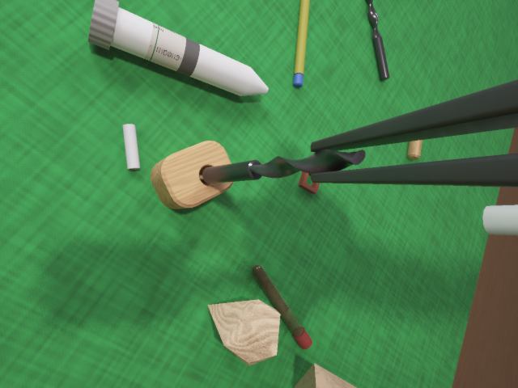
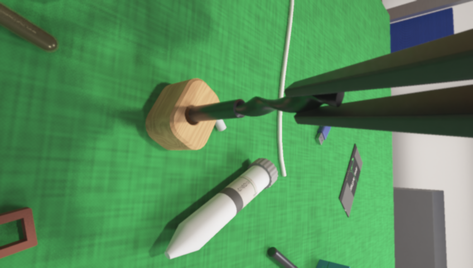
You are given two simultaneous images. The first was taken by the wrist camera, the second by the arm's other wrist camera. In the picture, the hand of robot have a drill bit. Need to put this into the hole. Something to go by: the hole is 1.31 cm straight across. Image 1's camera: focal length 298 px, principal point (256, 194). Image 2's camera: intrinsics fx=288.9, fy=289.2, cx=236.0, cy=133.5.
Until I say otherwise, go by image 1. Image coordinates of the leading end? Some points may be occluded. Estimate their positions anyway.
(208, 175)
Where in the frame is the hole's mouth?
(209, 175)
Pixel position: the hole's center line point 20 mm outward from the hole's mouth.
(223, 171)
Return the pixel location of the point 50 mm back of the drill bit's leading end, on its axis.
(262, 169)
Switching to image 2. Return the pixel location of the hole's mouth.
(193, 115)
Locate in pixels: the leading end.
(194, 114)
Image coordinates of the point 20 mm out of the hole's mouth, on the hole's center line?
(215, 112)
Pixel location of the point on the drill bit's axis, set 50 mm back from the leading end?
(247, 107)
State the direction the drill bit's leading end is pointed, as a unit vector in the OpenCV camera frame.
[-0.65, 0.02, 0.76]
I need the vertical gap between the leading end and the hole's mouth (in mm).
0.8 mm
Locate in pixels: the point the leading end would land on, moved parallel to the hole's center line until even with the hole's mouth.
(193, 114)
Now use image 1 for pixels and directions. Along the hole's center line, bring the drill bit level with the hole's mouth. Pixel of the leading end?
(208, 175)
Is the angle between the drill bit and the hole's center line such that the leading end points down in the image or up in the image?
Up
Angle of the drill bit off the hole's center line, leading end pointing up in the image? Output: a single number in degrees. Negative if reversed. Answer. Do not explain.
+5.5
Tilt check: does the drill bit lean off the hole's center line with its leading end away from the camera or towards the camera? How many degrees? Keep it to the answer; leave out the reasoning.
Towards, 7.2°
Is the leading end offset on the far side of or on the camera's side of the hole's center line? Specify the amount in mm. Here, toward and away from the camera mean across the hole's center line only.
Camera's side, 0.8 mm
